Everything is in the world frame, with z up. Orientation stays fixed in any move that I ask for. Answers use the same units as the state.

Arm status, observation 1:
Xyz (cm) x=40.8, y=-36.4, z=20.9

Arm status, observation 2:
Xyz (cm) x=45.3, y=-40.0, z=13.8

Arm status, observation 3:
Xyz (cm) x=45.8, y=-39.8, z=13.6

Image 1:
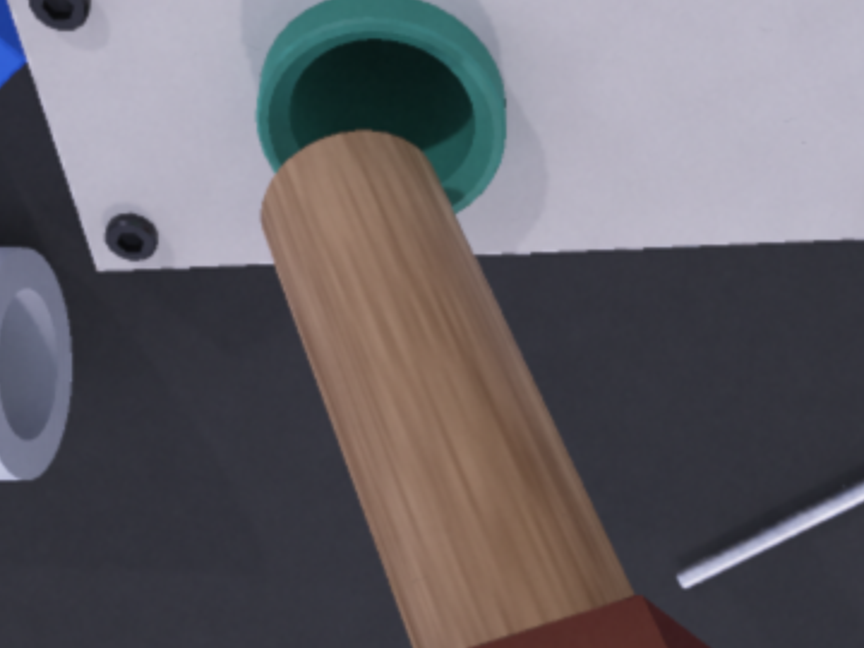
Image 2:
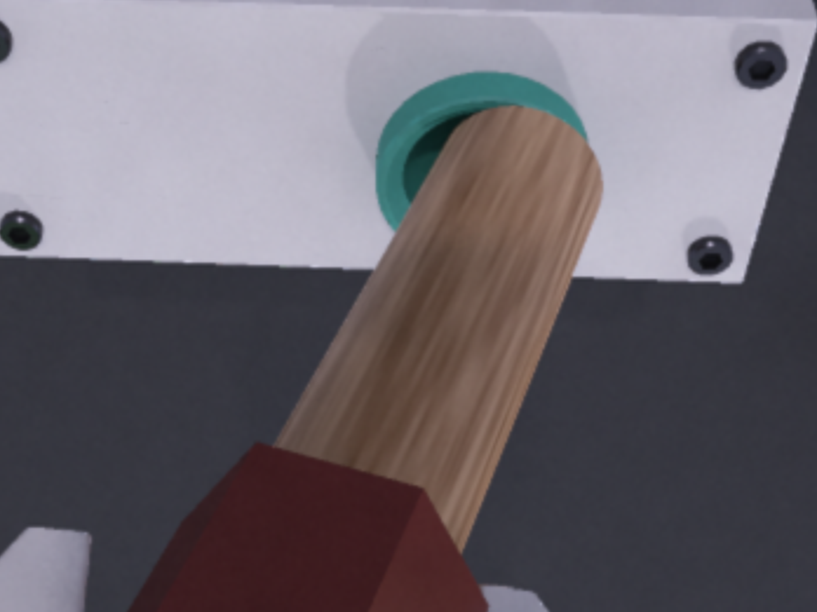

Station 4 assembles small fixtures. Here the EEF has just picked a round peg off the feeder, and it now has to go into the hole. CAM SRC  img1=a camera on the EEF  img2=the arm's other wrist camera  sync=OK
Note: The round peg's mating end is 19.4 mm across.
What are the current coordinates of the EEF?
x=45.8, y=-39.8, z=13.6
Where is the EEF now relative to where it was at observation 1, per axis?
x=5.0, y=-3.4, z=-7.3
